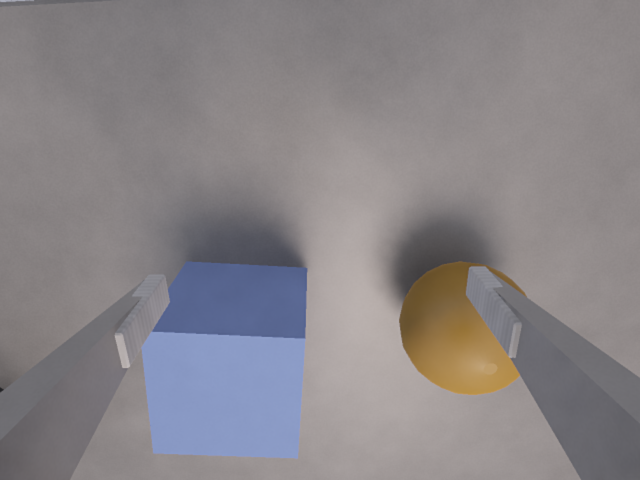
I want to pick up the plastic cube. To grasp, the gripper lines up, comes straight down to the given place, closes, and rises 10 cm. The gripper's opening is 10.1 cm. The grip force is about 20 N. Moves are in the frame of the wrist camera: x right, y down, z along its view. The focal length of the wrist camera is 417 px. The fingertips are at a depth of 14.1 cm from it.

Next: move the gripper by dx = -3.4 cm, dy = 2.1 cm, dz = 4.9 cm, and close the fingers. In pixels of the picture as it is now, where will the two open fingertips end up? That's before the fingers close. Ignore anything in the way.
(132, 323) and (354, 317)

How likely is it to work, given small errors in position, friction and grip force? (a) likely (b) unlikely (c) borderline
a
